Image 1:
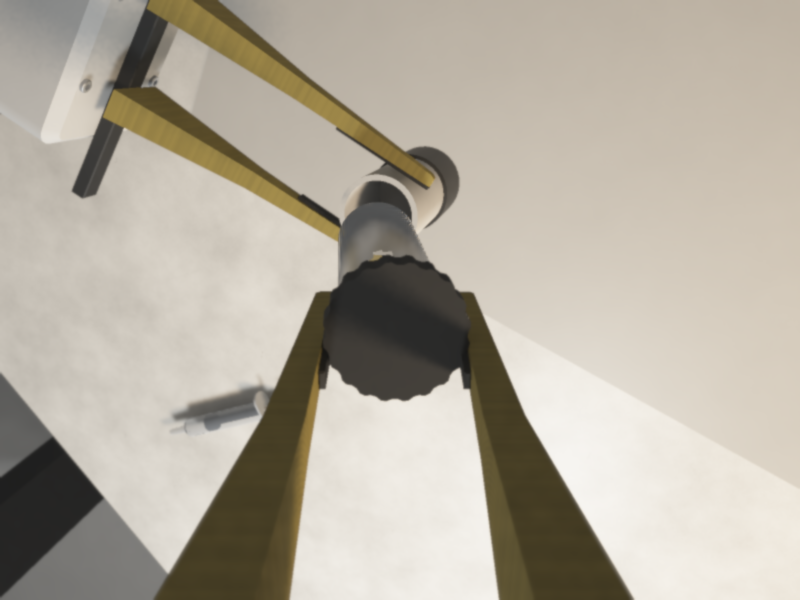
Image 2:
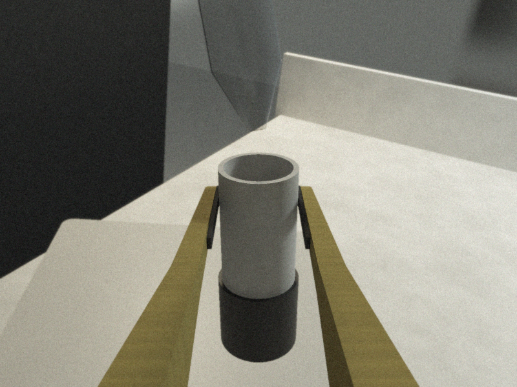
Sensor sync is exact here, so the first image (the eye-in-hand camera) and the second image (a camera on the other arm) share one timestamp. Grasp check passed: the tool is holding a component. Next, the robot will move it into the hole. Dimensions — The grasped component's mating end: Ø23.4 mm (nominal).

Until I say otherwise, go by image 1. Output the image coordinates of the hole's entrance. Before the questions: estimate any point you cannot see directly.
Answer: (377, 215)
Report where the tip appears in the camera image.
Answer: (374, 226)
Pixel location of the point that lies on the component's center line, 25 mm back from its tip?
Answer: (377, 244)
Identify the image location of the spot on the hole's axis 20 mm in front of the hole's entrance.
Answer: (360, 227)
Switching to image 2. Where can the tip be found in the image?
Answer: (257, 130)
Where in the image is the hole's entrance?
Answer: (258, 166)
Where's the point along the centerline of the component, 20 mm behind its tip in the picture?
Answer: (246, 69)
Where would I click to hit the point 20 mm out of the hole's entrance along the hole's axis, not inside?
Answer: (258, 109)
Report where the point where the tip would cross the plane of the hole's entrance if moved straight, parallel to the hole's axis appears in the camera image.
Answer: (257, 164)
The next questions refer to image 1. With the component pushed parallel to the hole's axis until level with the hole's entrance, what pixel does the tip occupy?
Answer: (384, 218)
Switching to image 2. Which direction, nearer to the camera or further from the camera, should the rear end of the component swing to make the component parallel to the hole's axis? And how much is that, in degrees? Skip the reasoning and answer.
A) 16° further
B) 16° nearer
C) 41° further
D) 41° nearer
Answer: B
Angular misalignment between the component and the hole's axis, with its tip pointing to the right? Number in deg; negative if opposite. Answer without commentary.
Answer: +10
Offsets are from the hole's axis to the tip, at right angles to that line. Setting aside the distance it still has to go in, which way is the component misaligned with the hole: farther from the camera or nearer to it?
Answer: Farther
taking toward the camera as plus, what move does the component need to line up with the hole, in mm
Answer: +2.3 mm
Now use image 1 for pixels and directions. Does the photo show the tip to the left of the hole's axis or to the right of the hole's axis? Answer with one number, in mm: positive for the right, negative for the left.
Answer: +2.2
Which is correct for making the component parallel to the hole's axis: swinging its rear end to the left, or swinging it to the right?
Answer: Left
